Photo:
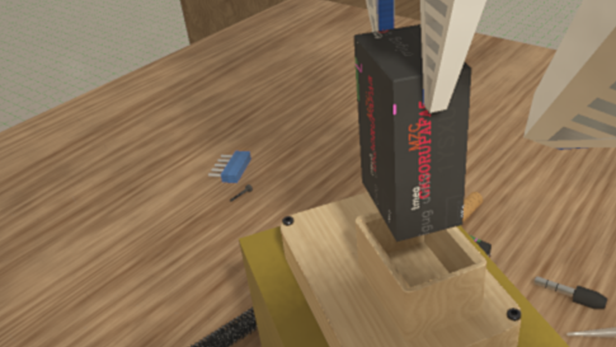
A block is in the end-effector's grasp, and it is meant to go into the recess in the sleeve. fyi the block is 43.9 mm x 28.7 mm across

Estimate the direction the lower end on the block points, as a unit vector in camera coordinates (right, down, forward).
[0.03, 0.82, 0.57]

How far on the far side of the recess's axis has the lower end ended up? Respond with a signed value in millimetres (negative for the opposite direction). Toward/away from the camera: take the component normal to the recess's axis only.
0.9

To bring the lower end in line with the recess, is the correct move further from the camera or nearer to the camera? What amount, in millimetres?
0.9 mm nearer

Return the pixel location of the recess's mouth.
[417, 239]

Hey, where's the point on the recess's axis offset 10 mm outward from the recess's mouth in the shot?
[417, 221]

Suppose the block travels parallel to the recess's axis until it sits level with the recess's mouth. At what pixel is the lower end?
[410, 237]

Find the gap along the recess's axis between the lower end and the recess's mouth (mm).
19.2

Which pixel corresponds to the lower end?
[409, 203]

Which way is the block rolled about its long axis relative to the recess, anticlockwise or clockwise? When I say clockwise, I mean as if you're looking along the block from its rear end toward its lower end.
clockwise

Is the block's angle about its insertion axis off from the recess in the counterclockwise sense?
No.

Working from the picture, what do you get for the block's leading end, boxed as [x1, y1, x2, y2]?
[363, 170, 460, 241]

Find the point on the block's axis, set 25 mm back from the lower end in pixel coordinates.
[409, 154]
